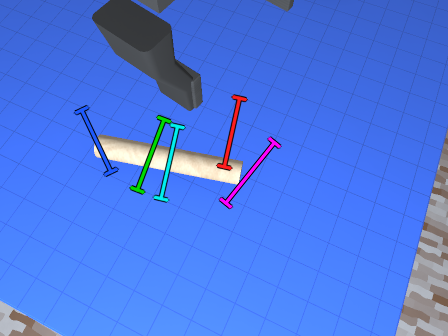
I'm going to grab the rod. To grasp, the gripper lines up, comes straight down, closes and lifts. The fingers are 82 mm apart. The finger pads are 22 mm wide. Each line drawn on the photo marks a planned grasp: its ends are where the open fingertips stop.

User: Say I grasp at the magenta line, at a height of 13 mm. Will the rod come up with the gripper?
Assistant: No
